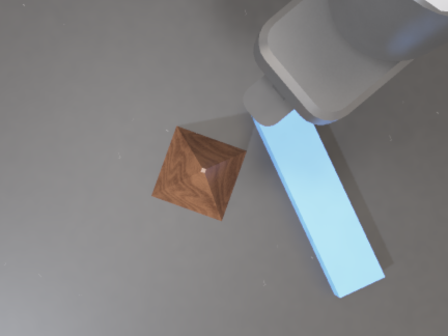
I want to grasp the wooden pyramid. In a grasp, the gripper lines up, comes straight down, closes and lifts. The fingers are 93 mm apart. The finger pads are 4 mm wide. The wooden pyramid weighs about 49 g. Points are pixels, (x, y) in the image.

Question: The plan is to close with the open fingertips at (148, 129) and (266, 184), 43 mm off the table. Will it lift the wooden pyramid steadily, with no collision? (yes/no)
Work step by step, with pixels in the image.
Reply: Way in: clear.
The fingers overlap it by 7 mm from their tips.
Width at the pads: 22 mm
Once gripped, the pads press on it about 25° from head-on.
Weight: about 49 g
Center of mass: (200, 172), 10 mm horizontally from the middle of where it's gripped
The pads can hold that.
Answer: yes
